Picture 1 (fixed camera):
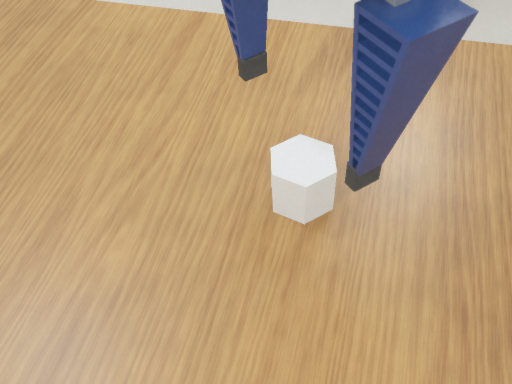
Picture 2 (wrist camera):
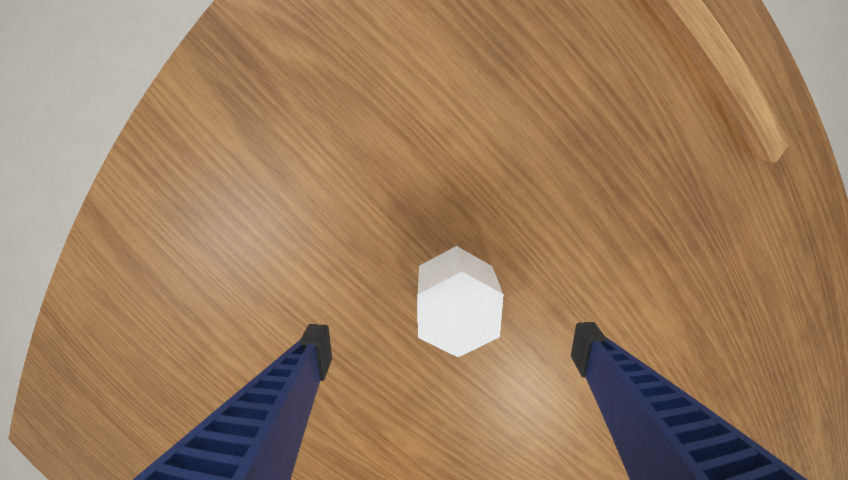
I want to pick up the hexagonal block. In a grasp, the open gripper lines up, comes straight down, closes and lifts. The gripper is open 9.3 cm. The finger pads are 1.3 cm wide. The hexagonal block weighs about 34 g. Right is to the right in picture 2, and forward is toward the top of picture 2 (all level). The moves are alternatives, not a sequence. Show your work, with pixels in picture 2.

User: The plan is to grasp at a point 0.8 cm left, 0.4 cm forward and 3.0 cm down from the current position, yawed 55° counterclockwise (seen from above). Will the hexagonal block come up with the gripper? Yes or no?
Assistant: Open fingertips: (375, 372) and (498, 215)
Their height above the table: 2.8 cm
Way in: clear.
The fingers overlap it by 0.5 cm from their tips.
Width at the pads: 3.5 cm
Once gripped, the pads press on it head-on.
Weight: about 34 g
Center of mass: (457, 299), 1.2 cm horizontally from the middle of where it's gripped
The pads can hold that.
Answer: Yes

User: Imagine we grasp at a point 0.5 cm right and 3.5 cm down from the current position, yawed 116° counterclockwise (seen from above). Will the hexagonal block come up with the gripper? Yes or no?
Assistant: Open fingertips: (414, 211) and (499, 377)
Their height above the table: 2.3 cm
Way in: clear.
The fingers overlap it by 1.0 cm from their tips.
Width at the pads: 3.6 cm
Once gripped, the pads press on it head-on.
Weight: about 34 g
Center of mass: (457, 299), 0.2 cm horizontally from the middle of where it's gripped
The pads can hold that.
Answer: Yes

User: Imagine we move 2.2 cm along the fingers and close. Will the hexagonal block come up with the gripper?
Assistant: Open fingertips: (341, 315) and (557, 314)
Their height above the table: 3.6 cm
Way in: clear.
Between the pads: nothing. They close 0.3 cm short of it.
Answer: No

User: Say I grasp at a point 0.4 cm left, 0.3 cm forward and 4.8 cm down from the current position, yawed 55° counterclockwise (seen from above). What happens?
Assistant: Open fingertips: (387, 352) and (501, 206)
Their height above the table: 1.0 cm
Way in: clear.
The fingers overlap it by 2.4 cm from their tips.
Width at the pads: 3.6 cm
Once gripped, the pads press on it head-on.
Weight: about 34 g
Center of mass: (457, 299), 0.9 cm horizontally from the middle of where it's gripped
The pads can hold that.
Answer: It's held firmly, and lifts cleanly.

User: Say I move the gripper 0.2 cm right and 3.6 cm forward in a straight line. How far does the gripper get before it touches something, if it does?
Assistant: Path of the gripper's tip: (453, 344) to (461, 253)
Height above the table: 5.8 cm to 5.8 cm
Nothing is in the way.
Answer: All the way

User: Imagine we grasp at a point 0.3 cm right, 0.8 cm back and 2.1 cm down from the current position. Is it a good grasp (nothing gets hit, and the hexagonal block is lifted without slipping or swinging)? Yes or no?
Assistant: Open fingertips: (349, 332) and (562, 330)
Their height above the table: 3.7 cm
Way in: clear.
Between the pads: nothing. They close 0.4 cm short of it.
Answer: No
